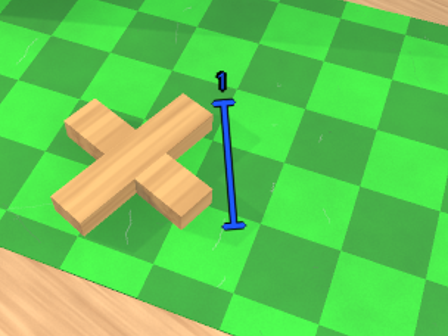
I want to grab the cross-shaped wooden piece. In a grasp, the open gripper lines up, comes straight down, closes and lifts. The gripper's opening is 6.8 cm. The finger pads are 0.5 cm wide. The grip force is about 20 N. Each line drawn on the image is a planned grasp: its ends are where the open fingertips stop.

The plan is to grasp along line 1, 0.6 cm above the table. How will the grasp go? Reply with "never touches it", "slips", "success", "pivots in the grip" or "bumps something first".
never touches it
